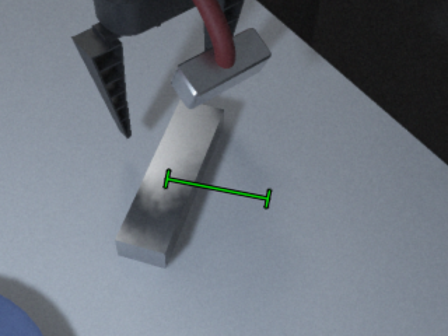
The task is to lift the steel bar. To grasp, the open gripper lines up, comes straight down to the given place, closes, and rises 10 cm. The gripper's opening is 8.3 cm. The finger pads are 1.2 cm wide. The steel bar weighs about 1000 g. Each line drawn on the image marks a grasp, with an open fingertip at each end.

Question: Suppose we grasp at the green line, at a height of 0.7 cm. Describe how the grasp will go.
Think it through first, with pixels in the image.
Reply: Open fingertips: (167, 178) and (267, 198)
Way in: a finger hits the steel bar at (167, 161).
Answer: A finger hits the steel bar on the way in.
